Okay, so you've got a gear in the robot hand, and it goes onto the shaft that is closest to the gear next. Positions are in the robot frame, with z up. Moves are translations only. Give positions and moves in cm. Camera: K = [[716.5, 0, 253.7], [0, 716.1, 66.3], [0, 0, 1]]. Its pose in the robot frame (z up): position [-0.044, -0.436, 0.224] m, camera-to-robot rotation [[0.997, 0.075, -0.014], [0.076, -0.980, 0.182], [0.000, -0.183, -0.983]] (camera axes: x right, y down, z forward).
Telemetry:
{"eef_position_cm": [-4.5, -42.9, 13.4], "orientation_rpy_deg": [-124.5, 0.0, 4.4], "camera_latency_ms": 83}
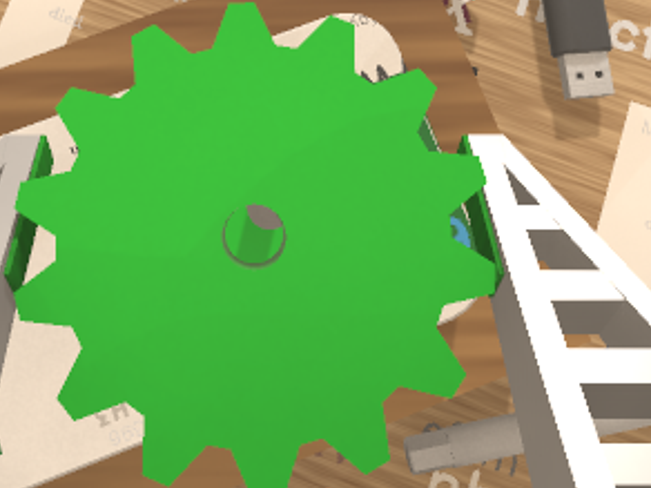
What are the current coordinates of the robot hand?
[-4.5, -42.9, 13.4]
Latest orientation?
[-124.5, 0.0, 4.4]
